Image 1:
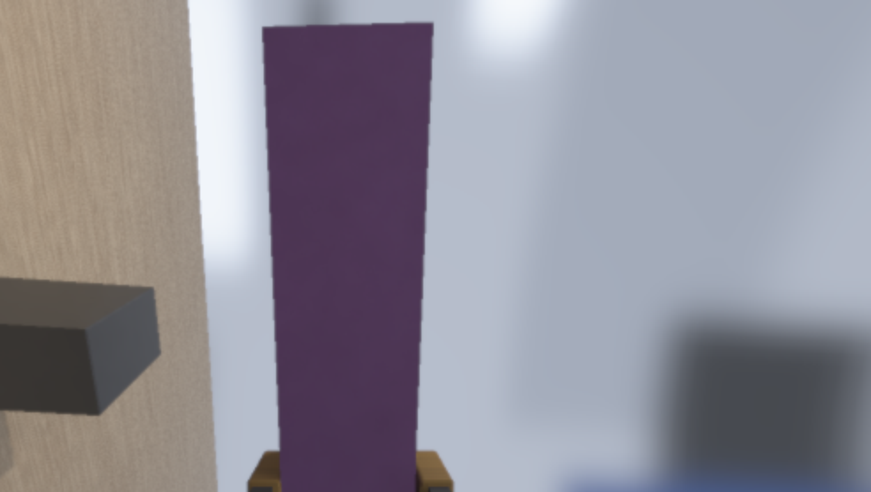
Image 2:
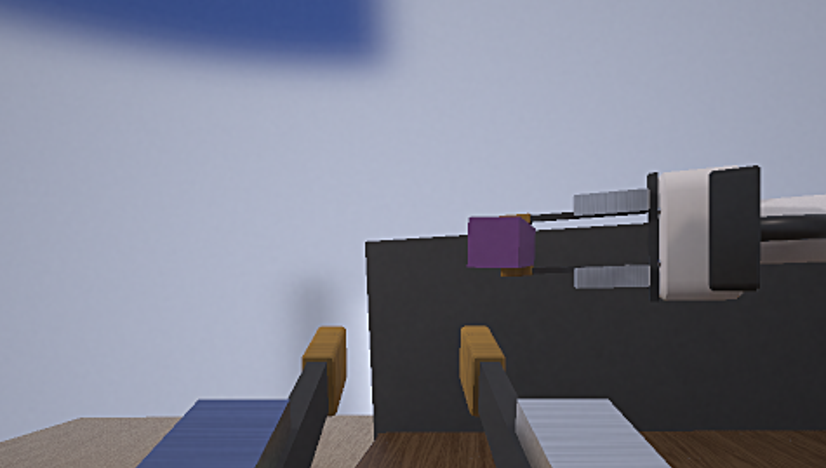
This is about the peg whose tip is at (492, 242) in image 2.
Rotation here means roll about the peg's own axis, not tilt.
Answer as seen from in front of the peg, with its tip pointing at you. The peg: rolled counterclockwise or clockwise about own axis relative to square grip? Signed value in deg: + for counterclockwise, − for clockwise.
-3
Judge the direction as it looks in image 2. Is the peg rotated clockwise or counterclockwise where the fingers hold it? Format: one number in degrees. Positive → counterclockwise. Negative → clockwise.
-3
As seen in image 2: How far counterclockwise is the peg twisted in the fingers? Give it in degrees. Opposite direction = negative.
-3
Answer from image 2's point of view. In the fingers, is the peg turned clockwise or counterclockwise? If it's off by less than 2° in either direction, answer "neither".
clockwise
